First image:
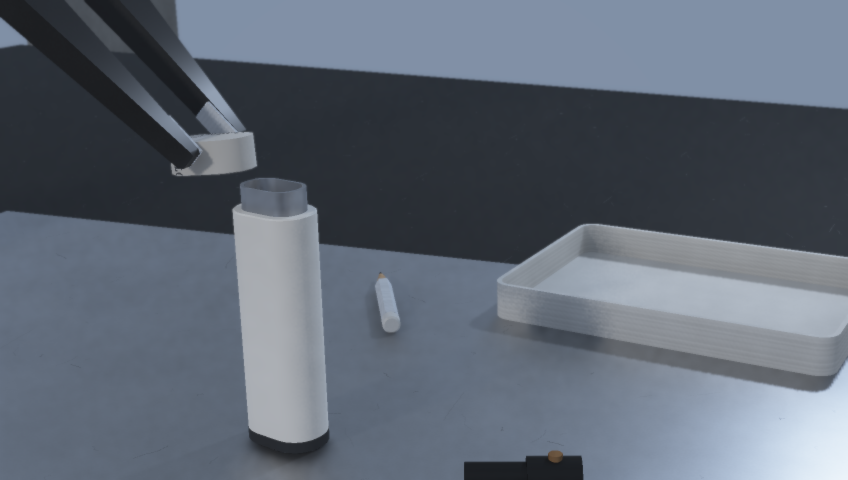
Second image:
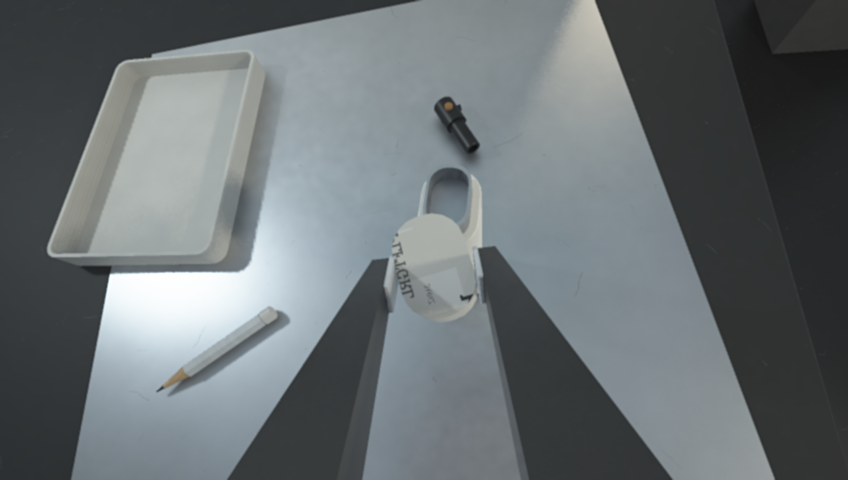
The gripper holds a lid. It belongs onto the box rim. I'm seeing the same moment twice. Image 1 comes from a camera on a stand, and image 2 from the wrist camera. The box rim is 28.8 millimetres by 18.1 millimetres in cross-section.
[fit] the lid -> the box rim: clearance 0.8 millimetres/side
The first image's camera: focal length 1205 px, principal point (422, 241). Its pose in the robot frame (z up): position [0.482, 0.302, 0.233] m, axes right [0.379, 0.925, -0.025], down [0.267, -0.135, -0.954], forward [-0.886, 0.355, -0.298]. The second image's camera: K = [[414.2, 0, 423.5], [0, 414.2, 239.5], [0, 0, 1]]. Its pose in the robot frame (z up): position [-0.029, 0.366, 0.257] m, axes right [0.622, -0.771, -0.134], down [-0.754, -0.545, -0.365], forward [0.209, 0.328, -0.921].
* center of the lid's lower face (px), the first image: (214, 170)
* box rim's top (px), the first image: (273, 185)
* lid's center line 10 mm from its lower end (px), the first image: (211, 146)
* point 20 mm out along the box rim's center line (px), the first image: (269, 136)
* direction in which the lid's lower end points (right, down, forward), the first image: [0.09, 0.97, 0.21]
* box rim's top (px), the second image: (447, 195)
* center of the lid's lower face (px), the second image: (438, 272)
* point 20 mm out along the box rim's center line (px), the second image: (442, 168)
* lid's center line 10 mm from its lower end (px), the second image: (434, 266)
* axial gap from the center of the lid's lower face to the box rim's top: 2.3 mm
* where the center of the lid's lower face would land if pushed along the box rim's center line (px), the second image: (439, 274)
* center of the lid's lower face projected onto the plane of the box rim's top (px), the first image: (215, 175)
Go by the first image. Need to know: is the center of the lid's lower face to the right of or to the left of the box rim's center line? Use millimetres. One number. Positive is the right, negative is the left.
-23.2
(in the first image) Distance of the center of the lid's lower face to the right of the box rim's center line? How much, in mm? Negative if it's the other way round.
-23.2
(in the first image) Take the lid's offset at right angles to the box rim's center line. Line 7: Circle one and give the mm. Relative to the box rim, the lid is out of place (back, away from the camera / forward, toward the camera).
Back, away from the camera, 22.6 mm
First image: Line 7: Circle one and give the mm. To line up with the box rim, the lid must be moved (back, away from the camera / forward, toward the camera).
Forward, toward the camera, 22.6 mm
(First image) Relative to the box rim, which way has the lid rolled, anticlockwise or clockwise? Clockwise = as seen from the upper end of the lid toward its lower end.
anticlockwise
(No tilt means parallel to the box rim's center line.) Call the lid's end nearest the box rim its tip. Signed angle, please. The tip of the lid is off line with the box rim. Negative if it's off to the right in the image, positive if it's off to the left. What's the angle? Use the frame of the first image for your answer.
-3°
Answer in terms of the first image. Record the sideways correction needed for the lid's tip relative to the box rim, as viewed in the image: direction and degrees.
Left, 3°
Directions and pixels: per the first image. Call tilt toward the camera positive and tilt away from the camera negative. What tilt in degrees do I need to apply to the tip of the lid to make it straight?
-6°
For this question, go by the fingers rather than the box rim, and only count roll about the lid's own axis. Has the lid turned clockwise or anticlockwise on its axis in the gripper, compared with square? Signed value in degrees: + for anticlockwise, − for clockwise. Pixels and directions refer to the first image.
10
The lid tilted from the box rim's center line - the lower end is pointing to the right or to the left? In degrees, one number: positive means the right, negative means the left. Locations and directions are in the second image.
4
